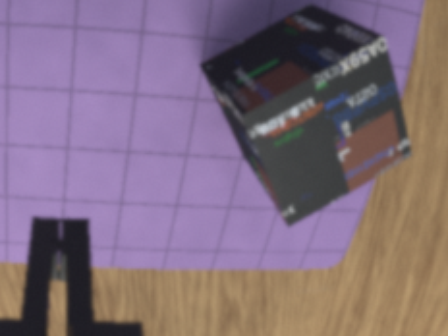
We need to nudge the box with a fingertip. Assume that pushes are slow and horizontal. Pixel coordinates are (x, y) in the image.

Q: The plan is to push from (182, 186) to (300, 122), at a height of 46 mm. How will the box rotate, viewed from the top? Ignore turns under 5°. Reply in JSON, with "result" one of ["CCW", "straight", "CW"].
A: {"result": "straight"}
